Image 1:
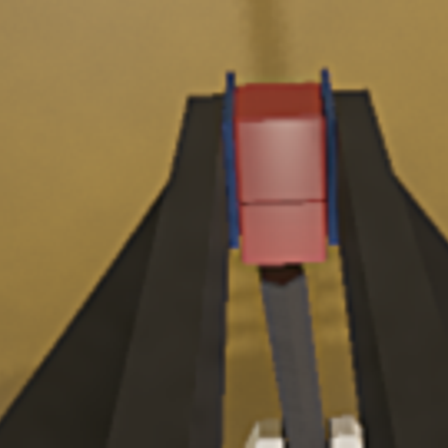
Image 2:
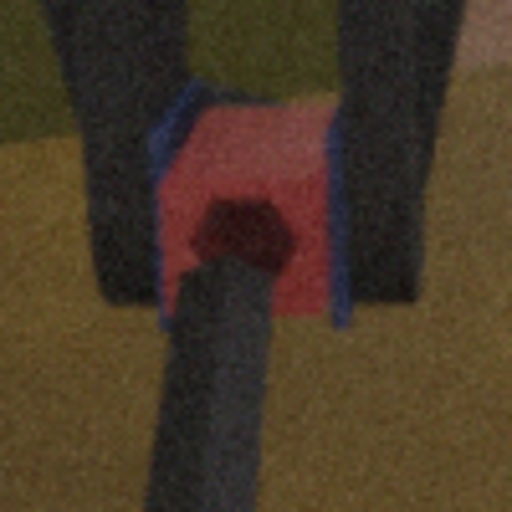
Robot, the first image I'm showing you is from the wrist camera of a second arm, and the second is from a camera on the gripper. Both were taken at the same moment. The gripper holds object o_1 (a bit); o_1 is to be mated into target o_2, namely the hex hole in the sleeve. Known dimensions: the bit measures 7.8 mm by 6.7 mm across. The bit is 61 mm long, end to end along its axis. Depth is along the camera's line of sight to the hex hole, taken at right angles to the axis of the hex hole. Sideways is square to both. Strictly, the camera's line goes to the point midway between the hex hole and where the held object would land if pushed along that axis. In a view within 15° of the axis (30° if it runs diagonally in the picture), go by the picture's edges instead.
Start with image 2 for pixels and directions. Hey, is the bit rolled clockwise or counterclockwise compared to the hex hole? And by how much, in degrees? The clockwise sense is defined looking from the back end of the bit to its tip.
Counterclockwise, 23°
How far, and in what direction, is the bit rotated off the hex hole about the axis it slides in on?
23 degrees counterclockwise
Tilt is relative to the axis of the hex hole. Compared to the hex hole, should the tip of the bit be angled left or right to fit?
Right.
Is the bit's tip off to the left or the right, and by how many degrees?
The left, 8°
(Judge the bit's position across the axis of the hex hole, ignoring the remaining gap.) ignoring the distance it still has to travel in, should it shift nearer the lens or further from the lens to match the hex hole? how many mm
nearer the lens, 1.7 mm
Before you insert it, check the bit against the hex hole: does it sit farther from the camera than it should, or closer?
Farther
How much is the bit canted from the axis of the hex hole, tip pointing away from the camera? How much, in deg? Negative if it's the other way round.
-10
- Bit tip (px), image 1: [281, 269]
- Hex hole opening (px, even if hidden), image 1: [283, 241]
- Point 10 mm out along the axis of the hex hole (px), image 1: [285, 293]
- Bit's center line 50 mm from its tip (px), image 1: [305, 434]
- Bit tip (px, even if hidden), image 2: [225, 297]
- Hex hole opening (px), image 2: [243, 249]
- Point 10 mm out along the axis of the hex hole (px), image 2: [225, 290]
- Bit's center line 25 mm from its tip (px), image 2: [203, 491]
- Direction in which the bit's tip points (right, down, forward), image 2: [-0.07, -0.47, 0.88]
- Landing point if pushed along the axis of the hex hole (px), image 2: [236, 270]
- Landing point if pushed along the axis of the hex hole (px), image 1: [279, 235]
